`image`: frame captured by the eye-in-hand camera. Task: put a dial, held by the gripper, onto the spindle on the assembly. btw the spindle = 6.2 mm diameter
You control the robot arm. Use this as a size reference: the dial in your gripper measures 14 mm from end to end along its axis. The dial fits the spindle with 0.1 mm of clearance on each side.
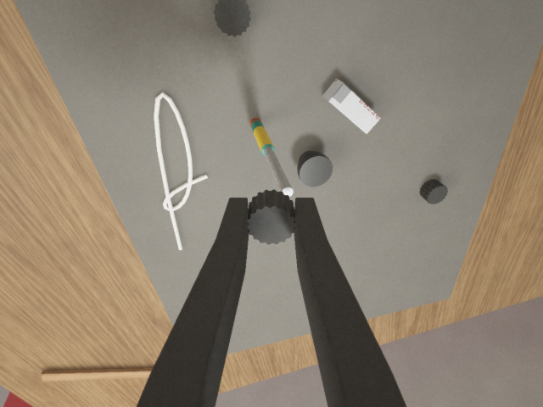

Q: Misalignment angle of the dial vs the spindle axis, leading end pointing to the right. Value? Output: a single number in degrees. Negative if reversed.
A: 11
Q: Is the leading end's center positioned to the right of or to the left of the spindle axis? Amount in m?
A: Left, 0.010 m
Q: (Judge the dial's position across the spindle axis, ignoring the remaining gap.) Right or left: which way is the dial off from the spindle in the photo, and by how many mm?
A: Left, 10 mm
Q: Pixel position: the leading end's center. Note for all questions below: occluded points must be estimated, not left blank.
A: [271, 208]
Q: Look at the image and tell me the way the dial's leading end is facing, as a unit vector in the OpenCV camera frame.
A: [0.00, -0.57, 0.82]
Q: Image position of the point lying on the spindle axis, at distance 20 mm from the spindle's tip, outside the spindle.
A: [297, 215]
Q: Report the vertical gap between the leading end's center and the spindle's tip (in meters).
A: 0.012 m
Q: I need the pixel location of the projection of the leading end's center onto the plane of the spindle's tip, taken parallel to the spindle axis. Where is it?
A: [266, 195]
